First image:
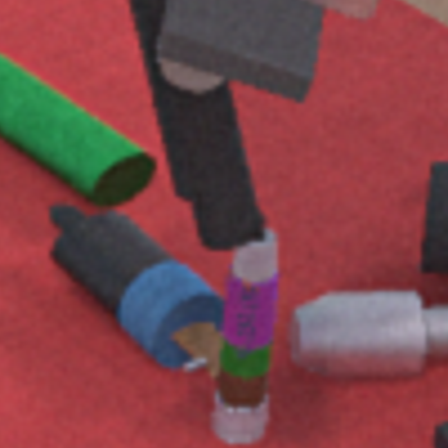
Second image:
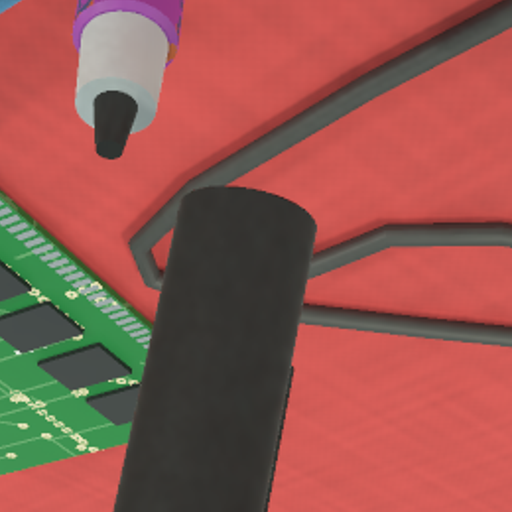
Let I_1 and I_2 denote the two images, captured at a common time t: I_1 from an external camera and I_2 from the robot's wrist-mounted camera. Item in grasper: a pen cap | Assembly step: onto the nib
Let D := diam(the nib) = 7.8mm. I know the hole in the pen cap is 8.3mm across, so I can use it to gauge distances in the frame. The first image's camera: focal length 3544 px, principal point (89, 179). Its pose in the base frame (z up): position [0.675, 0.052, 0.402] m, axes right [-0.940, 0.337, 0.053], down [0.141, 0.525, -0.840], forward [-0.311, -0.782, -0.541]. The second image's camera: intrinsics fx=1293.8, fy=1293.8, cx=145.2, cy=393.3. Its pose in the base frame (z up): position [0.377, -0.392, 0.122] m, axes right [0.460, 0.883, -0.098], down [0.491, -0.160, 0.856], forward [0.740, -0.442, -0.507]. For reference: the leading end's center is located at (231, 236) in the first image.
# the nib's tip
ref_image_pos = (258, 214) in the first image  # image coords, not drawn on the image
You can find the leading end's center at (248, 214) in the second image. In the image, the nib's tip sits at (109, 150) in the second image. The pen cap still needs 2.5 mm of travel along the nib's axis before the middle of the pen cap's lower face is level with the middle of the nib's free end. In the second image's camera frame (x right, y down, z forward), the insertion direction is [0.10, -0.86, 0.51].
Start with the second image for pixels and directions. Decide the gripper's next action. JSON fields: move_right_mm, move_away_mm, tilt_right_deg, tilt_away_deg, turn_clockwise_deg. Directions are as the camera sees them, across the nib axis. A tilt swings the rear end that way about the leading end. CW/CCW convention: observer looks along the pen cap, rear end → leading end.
{"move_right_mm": -12.3, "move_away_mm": -3.3, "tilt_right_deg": 6, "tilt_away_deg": -17, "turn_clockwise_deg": 0}
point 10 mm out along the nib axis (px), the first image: (263, 168)
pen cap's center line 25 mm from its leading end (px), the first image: (202, 111)
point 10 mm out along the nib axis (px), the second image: (95, 245)
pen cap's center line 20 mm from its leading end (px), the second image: (202, 440)
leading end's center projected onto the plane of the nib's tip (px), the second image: (250, 191)
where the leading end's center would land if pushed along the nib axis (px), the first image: (230, 247)
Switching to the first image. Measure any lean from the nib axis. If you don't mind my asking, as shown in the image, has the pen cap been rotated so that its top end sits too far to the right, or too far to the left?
Its top end sits 17° too far to the left.
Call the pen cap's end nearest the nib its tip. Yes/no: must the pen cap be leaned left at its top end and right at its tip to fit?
no
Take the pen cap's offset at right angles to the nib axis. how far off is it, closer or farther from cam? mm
closer, 11.9 mm
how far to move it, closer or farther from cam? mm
farther, 11.9 mm
